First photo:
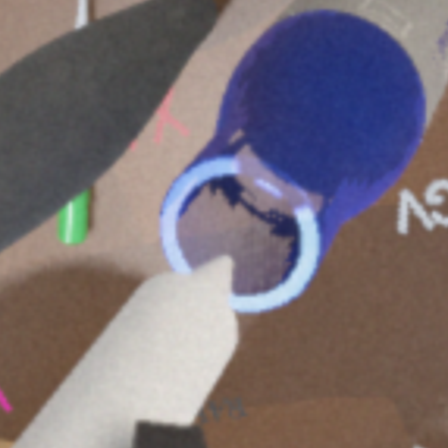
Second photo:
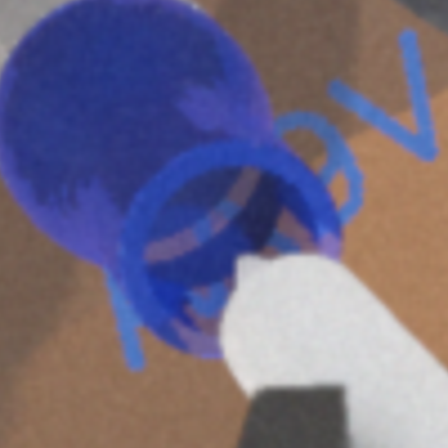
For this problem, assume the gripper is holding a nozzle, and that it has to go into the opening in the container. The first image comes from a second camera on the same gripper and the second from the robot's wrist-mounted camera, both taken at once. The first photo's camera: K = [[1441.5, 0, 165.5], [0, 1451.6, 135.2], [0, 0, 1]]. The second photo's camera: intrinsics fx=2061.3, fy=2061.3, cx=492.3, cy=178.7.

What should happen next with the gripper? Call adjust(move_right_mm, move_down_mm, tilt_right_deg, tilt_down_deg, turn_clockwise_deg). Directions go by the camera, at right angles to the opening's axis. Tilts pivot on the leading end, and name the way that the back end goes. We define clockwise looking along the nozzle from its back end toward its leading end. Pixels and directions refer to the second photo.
adjust(0.3, 0.7, 0, 0, 0)
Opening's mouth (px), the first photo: (238, 236)
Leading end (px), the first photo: (225, 262)
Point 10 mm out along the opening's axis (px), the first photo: (217, 266)
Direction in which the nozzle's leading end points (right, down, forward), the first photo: [0.31, -0.31, 0.90]
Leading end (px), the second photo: (246, 266)
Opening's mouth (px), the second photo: (233, 252)
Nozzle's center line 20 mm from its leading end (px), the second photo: (301, 333)
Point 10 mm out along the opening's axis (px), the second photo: (257, 282)
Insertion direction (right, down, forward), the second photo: [-0.34, -0.25, 0.91]
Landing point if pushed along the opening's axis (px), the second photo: (229, 245)
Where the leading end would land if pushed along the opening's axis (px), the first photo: (239, 241)
